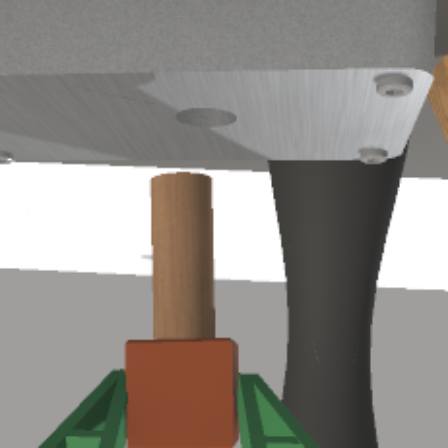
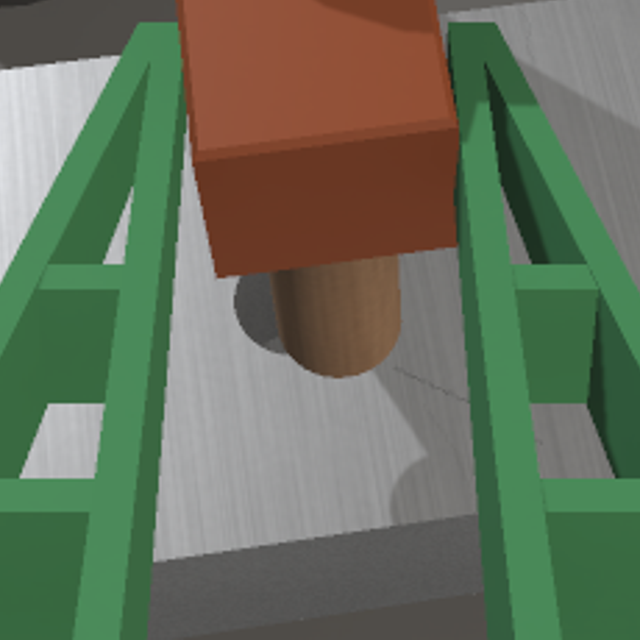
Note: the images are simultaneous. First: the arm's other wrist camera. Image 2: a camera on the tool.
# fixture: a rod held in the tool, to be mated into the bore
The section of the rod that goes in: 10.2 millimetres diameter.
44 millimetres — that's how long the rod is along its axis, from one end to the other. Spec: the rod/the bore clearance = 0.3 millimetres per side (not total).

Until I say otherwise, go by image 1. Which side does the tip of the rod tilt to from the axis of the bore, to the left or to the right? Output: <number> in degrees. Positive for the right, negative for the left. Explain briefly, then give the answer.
Tip at (181, 179)
30 mm back along its center line: (185, 361)
If it were straight, that would be at (175, 361)
The difference has a component of 9.7 px to the right
At about 6.05 px/mm, that's 9.7 / 6.05 = 1.6 mm
Its rear end leans asin(1.6 / 30) = 3° that way, so its tip points to the left
Final answer: -3
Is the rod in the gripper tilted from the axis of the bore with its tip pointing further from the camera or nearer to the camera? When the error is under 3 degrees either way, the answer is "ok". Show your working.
If it were straight, the rod would be seen about 77° from end-on
It's seen about 76° from end-on
Its rear end leans 77 - 76 = 1° nearer to the camera, so its tip points further from the camera
Final answer: ok
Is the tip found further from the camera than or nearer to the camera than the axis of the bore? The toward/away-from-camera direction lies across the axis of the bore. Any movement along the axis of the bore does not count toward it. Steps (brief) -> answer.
Image 1: tip at (181, 179), bore at (206, 117)
Image 2: tip at (339, 319), bore at (294, 299)
Let g be the gap along the axis, d the offset away from image 1's camera, and s the offset to the right in image 1
s ≈ -3.8 mm
In image 1 it looks 9.9 mm out along the axis: 0.96 g + 0.3 d = 9.9
In image 2 it looks -1.7 mm out along the axis: 0.44 g + 0.9 d + 0.02 s = -1.7
Solving: g = 12.8 mm, d = -8.1 mm
Final answer: Nearer
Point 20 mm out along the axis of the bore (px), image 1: (202, 232)
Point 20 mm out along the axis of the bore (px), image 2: (292, 190)
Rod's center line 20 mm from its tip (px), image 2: (327, 204)
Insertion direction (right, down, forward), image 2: [0.00, 0.57, 0.82]
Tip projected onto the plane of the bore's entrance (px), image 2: (337, 384)
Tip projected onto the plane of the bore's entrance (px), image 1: (184, 101)
